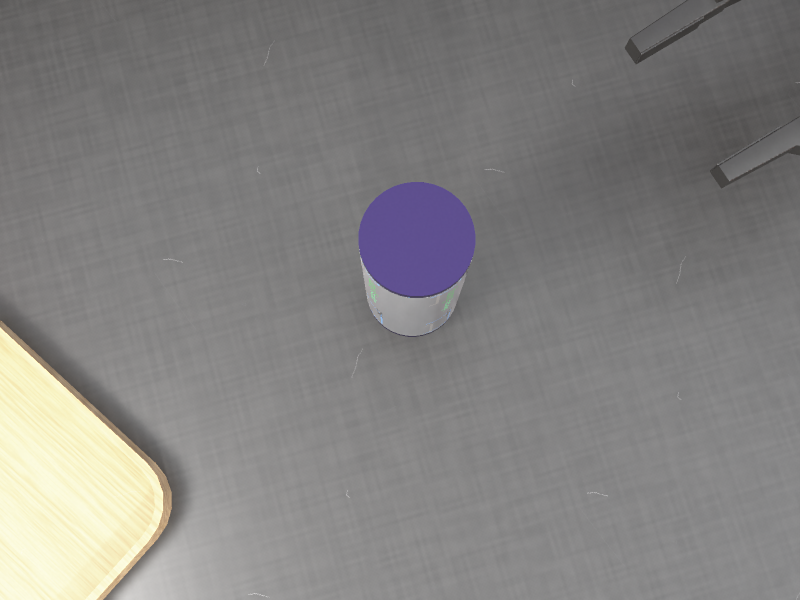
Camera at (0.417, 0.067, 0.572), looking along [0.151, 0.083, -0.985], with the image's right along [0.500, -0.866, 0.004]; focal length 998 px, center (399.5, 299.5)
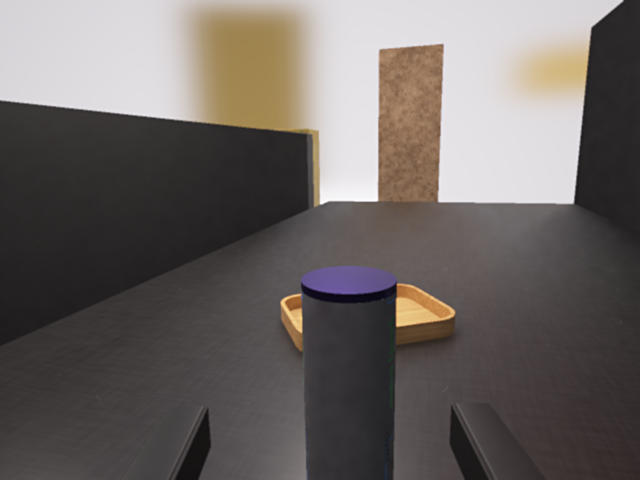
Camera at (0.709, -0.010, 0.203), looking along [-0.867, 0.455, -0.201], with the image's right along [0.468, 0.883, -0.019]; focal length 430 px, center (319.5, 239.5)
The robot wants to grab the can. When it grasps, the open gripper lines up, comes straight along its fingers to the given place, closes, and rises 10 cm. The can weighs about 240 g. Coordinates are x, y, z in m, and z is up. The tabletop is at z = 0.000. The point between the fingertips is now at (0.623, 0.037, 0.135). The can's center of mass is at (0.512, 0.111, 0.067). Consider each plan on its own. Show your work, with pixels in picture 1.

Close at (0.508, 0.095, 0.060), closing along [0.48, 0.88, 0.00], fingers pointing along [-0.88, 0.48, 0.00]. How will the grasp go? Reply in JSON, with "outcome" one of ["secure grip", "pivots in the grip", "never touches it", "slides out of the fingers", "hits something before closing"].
Open fingertips: (405, 244) and (467, 342)
Their height above the table: 0.060 m
Way in: a finger hits the can at (432, 229).
Answer: {"outcome": "hits something before closing"}

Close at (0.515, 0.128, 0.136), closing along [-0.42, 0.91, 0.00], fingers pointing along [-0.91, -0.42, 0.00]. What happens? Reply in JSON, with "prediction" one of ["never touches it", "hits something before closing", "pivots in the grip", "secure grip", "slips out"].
Open fingertips: (320, 207) and (455, 219)
Their height above the table: 0.136 m
Way in: a finger hits the can at (457, 198).
Answer: {"prediction": "hits something before closing"}

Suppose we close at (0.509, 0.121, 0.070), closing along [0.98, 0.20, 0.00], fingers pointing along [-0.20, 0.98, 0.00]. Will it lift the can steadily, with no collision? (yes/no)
Open fingertips: (375, 318) and (412, 208)
Their height above the table: 0.070 m
Way in: clear.
The fingers overlap it by 0.037 m from their tips.
Width at the pads: 0.052 m
Once gripped, the pads press on it head-on.
Weight: about 240 g
Center of mass: (414, 268)
The pads can hold that.
Answer: yes

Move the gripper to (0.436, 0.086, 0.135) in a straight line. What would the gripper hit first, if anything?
Path of the gripper's tip: (675, 113) to (378, 413)
Height above the table: 0.135 m to 0.135 m
After 0.109 m, a finger hits the can at (464, 209).
Answer: The can

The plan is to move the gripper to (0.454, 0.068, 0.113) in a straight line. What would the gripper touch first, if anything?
Path of the gripper's tip: (675, 113) to (434, 403)
Height above the table: 0.135 m to 0.113 m
After 0.115 m, a finger hits the can at (469, 235).
Answer: The can
